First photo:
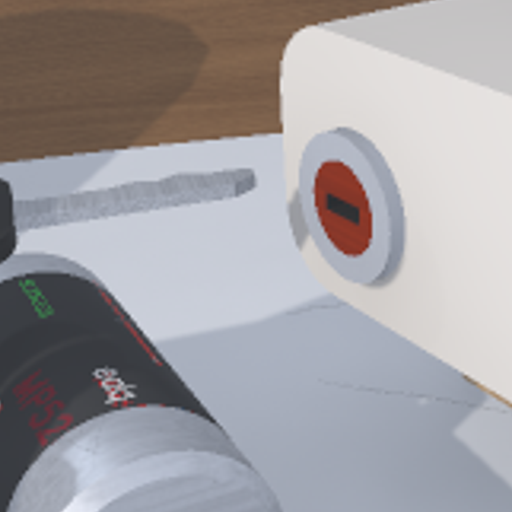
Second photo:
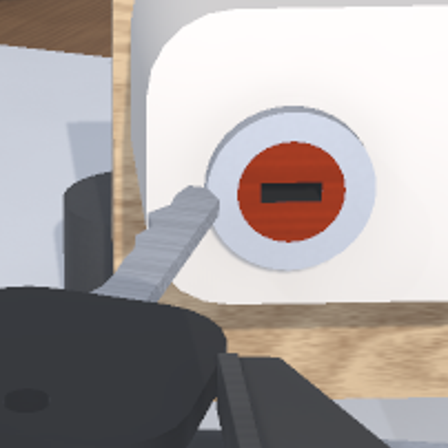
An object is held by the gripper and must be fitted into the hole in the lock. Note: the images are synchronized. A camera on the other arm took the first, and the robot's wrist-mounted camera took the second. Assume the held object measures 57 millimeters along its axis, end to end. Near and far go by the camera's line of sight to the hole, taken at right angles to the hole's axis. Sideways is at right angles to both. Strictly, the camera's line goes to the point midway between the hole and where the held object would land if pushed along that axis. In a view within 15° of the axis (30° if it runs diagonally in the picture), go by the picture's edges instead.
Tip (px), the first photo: (254, 177)
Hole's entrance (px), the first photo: (342, 208)
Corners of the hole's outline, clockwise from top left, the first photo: (325, 191), (359, 208), (359, 226), (326, 208)
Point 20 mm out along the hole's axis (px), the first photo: (204, 253)
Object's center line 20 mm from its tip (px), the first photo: (99, 201)
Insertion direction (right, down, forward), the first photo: [0.78, -0.32, 0.53]
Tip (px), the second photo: (197, 194)
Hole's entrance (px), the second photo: (291, 192)
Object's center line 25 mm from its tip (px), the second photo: (128, 284)
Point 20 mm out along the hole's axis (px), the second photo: (321, 261)
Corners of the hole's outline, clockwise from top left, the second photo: (261, 183), (322, 182), (321, 201), (260, 202)
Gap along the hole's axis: 6 mm
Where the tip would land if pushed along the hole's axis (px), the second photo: (192, 176)
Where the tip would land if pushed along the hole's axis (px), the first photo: (291, 166)
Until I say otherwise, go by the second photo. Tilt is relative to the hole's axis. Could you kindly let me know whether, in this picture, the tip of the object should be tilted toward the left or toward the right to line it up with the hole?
The tip should be tilted toward the left.
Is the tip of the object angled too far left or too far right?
Too far right
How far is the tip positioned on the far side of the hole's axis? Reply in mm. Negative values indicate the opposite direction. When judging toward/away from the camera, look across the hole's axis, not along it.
-6
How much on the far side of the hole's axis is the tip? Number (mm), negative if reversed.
-6
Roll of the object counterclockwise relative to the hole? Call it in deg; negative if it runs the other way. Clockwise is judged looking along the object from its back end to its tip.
0
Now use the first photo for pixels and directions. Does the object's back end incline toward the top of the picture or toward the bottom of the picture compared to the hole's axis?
Up
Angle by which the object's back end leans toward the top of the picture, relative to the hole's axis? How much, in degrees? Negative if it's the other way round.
9
